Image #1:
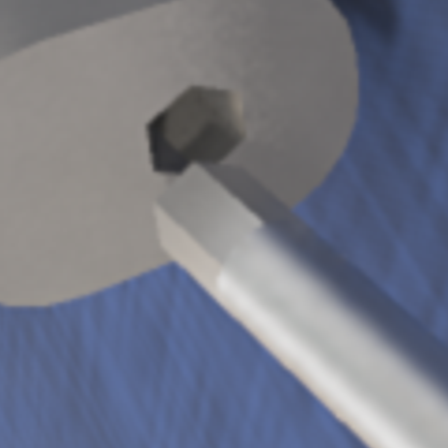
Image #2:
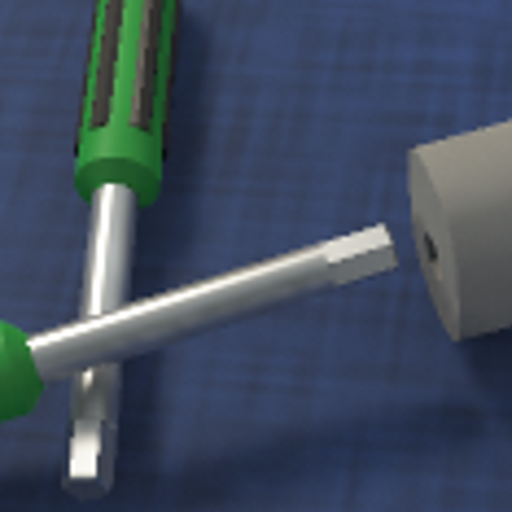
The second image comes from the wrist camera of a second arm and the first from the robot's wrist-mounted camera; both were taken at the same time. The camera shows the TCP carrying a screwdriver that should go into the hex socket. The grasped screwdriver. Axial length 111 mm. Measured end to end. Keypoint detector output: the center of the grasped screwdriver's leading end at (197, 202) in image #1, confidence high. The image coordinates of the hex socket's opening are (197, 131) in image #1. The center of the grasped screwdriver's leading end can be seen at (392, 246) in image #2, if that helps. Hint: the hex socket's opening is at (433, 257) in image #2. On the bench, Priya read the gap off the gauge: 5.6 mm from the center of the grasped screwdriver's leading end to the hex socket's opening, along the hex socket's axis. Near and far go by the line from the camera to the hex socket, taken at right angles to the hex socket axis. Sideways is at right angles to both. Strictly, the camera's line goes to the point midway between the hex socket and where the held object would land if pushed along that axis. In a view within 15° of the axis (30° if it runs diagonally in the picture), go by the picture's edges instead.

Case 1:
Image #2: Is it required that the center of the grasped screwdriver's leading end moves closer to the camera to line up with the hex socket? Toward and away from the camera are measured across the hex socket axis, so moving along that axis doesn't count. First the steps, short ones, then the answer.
Image #2: leading end at (392, 246), hex socket at (433, 257)
Image #1: leading end at (197, 202), hex socket at (197, 131)
Let g be the gap along the axis, d the offset away from image #2's camera, and s the offset downward in image #2
s ≈ -3.2 mm
In image #2 it looks 5.3 mm out along the axis: 0.98 g + 0.18 d = 5.3
In image #1 it looks 3.8 mm out along the axis: 0.62 g + 0.72 d - 0.32 s = 3.8
Solving: g = 5.6 mm, d = -1.0 mm
=> no
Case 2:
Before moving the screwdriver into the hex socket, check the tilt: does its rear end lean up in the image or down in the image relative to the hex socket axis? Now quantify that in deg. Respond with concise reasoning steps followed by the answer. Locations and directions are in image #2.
Leading end at (392, 246)
50 mm back along its center line: (66, 351)
If it were straight, that would be at (62, 341)
The difference has a component of 10.3 px down in the image
At about 6.92 px/mm, that's 10.3 / 6.92 = 1.5 mm
Its rear end leans asin(1.5 / 50) = 2° that way, so its leading end points up in the image
=> 2° down
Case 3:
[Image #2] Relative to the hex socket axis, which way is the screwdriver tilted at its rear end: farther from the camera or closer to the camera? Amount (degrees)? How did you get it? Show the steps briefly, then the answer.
If it were straight, the screwdriver would be seen about 81° from end-on
It's seen about 84° from end-on
Its rear end leans 84 - 81 = 3° farther from the camera, so its leading end points closer to the camera
=> 3° farther
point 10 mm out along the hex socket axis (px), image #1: (260, 195)
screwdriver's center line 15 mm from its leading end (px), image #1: (309, 304)
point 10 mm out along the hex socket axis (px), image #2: (368, 276)
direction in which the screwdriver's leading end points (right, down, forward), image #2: [0.95, -0.30, 0.12]
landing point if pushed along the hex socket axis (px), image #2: (428, 236)
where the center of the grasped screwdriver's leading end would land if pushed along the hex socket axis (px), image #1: (164, 166)
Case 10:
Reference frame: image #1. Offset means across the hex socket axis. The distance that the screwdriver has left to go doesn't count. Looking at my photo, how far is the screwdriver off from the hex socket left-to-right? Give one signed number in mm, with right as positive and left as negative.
-3.3 mm
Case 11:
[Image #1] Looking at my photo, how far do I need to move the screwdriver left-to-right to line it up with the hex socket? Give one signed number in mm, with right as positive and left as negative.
+3.3 mm
